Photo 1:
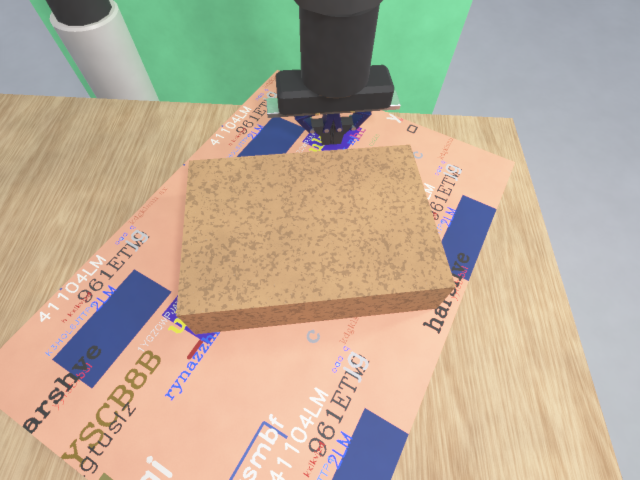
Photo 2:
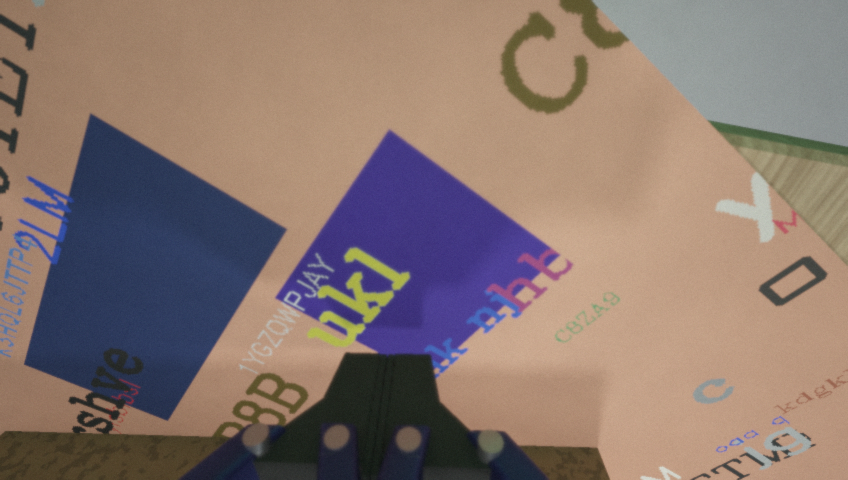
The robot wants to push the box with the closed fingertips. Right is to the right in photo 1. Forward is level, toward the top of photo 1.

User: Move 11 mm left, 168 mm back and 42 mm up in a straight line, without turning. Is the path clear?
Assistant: No.
